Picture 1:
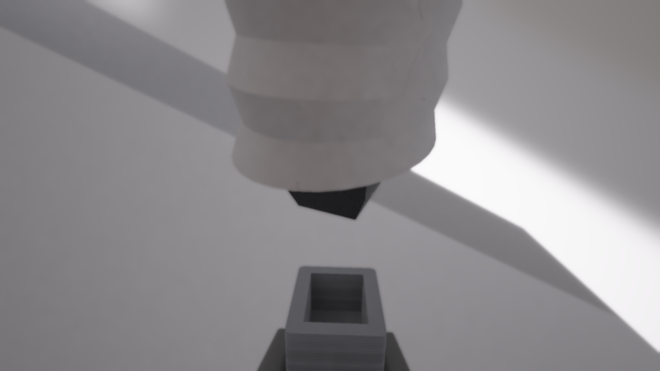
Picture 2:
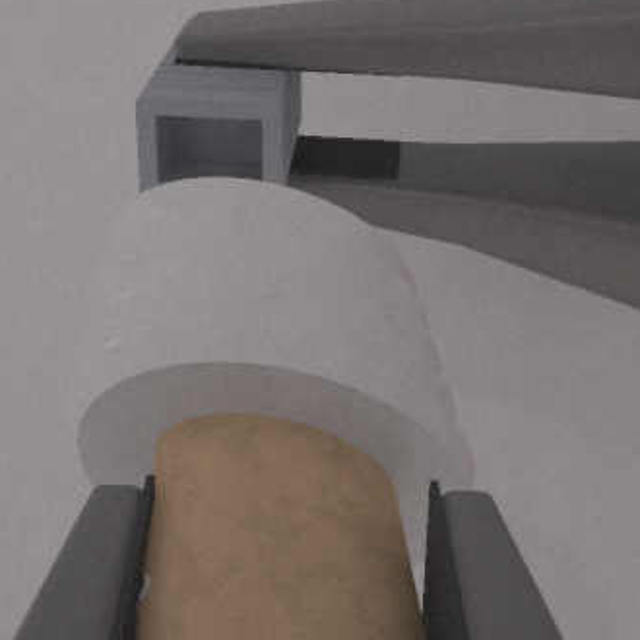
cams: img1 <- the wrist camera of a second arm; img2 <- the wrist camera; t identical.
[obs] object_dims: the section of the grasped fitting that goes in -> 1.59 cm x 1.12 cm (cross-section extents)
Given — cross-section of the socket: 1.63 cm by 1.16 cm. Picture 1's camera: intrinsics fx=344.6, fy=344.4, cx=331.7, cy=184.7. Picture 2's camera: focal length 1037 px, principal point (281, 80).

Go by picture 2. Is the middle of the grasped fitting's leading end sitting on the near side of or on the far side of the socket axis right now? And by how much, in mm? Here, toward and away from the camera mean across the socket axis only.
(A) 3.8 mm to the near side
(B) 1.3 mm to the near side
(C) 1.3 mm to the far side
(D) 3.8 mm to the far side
A
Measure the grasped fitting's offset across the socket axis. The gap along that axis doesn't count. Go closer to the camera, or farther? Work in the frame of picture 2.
Farther.
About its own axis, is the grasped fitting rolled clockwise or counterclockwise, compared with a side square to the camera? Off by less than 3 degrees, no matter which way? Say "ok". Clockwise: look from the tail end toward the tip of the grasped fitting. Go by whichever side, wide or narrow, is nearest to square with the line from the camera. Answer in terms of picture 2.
Clockwise
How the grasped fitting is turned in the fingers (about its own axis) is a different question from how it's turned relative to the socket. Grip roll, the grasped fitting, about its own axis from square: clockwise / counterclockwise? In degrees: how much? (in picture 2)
Clockwise, 20 degrees
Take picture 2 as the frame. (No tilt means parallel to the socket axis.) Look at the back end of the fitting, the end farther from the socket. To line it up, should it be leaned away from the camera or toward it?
Away
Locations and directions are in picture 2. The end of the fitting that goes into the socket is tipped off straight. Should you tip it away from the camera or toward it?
toward
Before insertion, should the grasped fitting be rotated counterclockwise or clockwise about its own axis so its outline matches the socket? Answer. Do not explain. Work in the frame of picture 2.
Counterclockwise
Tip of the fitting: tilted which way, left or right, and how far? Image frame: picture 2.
8° to the left
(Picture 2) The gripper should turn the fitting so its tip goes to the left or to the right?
So the tip goes to the right.
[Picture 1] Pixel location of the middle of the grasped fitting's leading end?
(341, 194)
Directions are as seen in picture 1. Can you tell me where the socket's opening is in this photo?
(336, 295)
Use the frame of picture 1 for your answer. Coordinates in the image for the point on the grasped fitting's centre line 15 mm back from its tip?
(349, 90)
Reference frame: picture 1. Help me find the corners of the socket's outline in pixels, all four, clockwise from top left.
(311, 273), (363, 274), (368, 324), (303, 321)
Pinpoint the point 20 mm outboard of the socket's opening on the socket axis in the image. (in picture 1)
(339, 200)
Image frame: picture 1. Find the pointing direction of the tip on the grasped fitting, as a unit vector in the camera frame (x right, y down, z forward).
[-0.06, 0.90, 0.43]
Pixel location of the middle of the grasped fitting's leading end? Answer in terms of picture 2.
(262, 236)
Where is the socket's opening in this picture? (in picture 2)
(209, 152)
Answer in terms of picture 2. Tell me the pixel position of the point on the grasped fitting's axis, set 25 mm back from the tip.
(269, 347)
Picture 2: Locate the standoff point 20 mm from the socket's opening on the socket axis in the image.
(182, 216)
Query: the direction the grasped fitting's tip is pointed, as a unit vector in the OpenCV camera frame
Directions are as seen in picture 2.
[-0.04, -0.32, 0.95]
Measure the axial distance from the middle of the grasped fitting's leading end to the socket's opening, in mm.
24.9 mm
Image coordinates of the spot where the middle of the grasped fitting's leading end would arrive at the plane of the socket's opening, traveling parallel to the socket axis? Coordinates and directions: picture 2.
(284, 154)
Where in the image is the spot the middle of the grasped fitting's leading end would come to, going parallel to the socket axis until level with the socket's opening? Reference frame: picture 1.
(337, 336)
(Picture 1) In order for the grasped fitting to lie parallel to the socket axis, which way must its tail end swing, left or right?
Left
